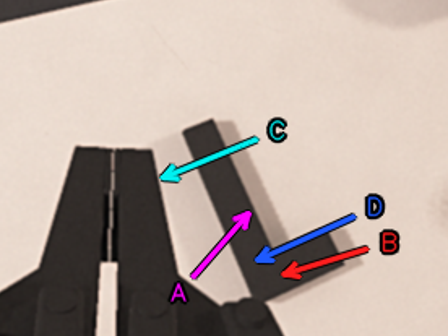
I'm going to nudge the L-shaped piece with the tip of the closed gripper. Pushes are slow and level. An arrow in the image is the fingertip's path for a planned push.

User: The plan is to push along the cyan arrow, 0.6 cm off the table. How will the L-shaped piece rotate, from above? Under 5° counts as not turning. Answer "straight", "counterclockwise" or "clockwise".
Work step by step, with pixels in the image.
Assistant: The push goes from [255, 139] to [163, 177].
In the image, it goes mostly left.
The center of mass is at [250, 218].
The push's line passes above the center of mass.
Pushing left, above the center of mass, turns it counterclockwise.
Answer: counterclockwise
